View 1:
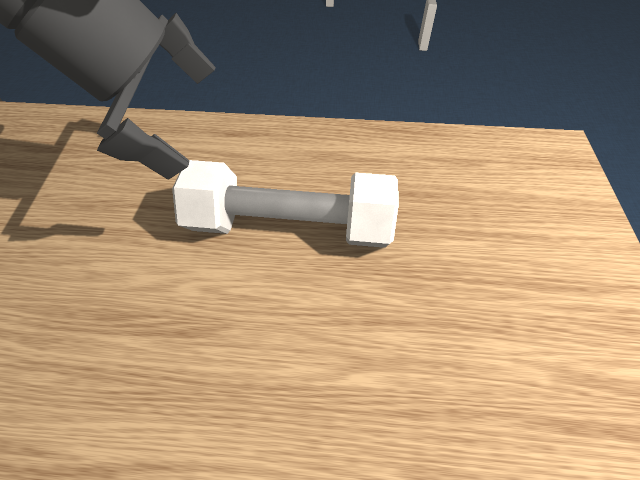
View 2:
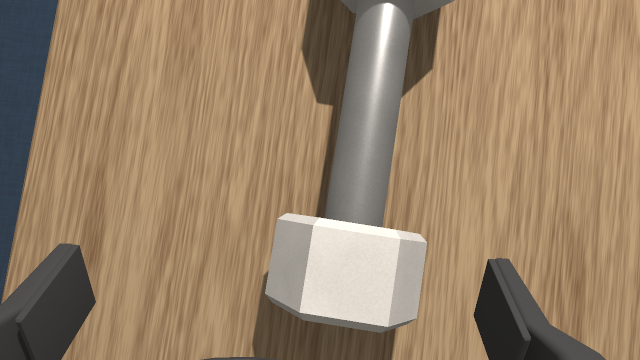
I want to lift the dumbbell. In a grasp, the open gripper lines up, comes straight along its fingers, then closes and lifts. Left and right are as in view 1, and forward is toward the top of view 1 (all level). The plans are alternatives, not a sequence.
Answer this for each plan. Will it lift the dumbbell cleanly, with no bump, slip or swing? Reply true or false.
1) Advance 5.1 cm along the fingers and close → false
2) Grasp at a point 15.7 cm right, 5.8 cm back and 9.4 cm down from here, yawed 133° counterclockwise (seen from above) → false
